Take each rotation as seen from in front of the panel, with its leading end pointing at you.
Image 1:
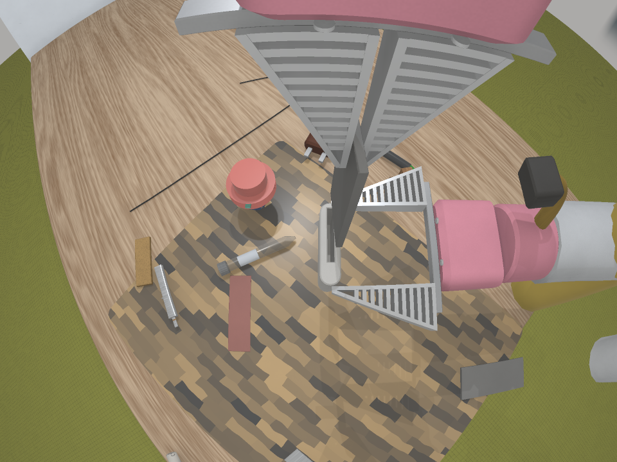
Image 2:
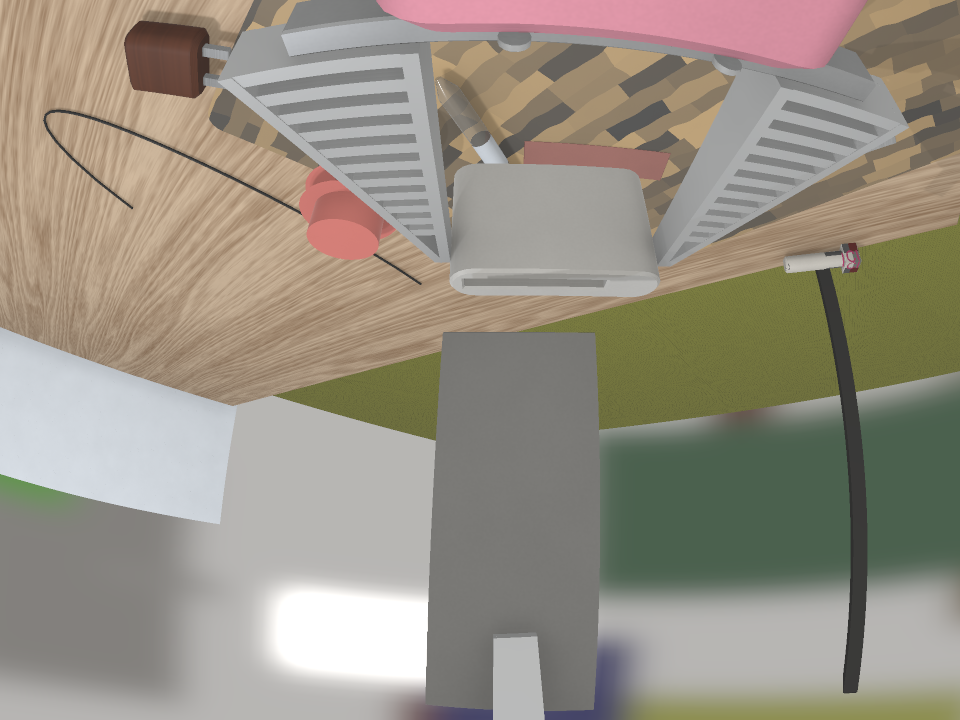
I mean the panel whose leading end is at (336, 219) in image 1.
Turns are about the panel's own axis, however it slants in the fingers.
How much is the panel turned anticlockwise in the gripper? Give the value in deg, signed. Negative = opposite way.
-3
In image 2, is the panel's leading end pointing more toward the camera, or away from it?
away
